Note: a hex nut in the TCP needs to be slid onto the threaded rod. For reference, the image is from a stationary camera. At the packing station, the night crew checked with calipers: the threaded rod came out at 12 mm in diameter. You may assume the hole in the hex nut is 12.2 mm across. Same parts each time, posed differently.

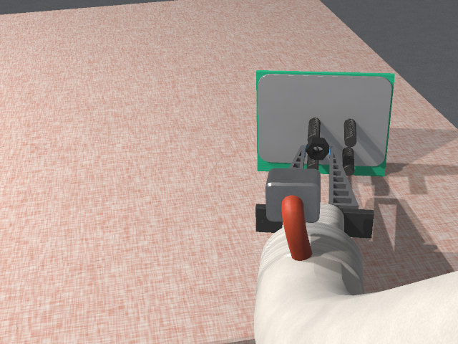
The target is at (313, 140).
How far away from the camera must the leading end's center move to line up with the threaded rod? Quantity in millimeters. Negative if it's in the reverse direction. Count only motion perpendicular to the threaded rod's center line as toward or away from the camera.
0.3
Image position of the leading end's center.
(318, 145)
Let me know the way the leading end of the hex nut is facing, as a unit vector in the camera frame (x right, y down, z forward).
[0.18, -0.62, 0.76]
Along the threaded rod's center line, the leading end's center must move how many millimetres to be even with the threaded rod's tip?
10.0 mm

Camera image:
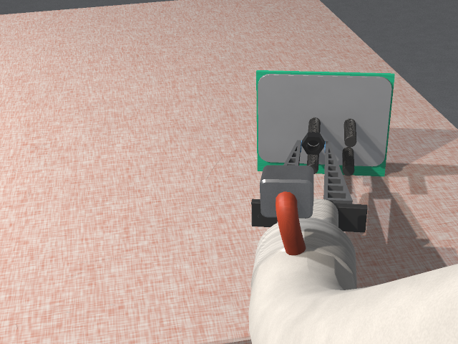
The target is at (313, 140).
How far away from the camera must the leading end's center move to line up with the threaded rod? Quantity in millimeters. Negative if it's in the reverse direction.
0.0
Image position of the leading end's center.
(313, 140)
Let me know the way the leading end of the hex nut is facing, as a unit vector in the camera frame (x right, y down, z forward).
[0.14, -0.51, 0.85]
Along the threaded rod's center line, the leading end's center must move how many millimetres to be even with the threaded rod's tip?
0.5 mm

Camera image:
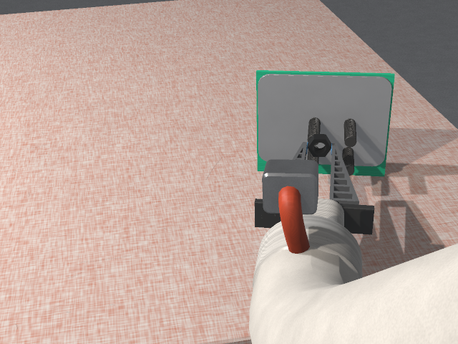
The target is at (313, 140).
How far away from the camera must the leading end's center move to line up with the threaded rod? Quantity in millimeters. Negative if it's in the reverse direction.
5.7
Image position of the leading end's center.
(319, 142)
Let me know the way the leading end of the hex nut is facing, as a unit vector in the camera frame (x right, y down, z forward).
[0.11, -0.55, 0.83]
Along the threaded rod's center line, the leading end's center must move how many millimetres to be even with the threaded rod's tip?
14.4 mm

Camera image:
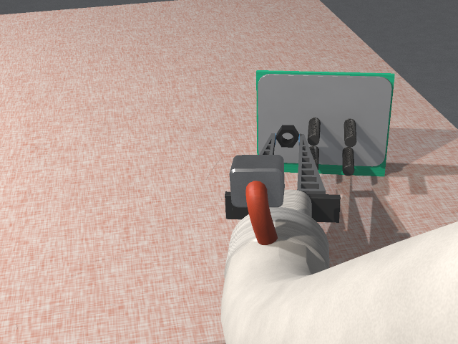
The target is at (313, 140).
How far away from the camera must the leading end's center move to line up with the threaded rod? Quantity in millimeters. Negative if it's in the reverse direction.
4.9
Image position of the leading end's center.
(288, 133)
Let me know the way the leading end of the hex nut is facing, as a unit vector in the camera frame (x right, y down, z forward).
[0.15, -0.50, 0.85]
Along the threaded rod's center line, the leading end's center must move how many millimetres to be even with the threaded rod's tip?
0.2 mm

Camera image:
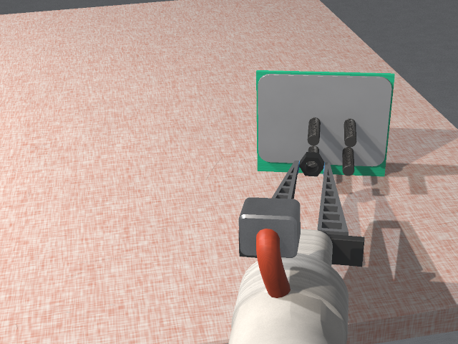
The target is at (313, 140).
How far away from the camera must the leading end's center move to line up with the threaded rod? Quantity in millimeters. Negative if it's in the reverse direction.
4.5
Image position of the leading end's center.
(312, 161)
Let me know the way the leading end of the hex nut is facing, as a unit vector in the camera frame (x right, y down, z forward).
[0.17, -0.50, 0.85]
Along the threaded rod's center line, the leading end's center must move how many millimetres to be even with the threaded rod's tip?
49.0 mm

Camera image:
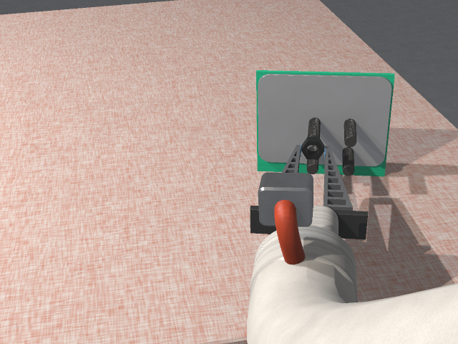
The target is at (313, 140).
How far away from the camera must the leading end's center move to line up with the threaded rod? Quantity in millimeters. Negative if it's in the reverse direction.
0.0
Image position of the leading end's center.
(313, 145)
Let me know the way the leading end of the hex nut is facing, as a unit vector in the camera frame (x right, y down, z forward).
[0.14, -0.51, 0.85]
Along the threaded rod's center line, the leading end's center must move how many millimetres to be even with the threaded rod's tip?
10.2 mm

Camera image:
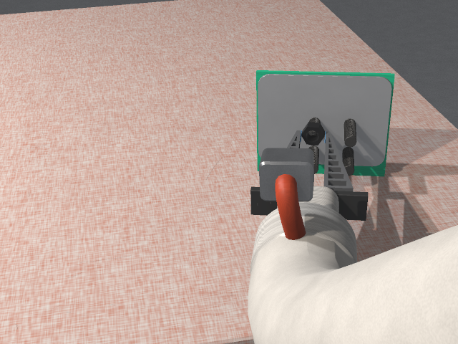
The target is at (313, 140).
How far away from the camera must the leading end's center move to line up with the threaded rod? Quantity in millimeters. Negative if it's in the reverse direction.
11.1
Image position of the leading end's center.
(314, 131)
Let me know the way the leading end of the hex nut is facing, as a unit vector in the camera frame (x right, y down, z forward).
[0.25, -0.53, 0.81]
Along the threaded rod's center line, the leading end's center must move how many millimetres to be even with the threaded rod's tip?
1.3 mm

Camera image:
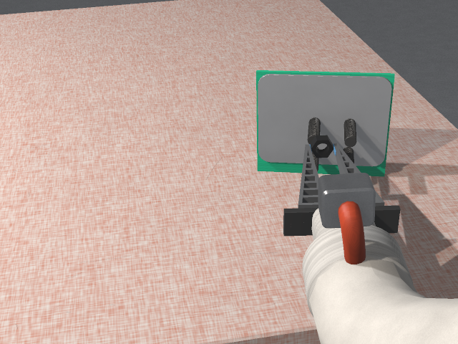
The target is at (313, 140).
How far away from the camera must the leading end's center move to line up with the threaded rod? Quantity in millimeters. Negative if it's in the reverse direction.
-1.8
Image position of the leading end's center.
(321, 144)
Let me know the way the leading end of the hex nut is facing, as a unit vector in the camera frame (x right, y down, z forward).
[0.00, -0.51, 0.86]
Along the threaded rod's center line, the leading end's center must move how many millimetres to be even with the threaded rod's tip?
2.8 mm
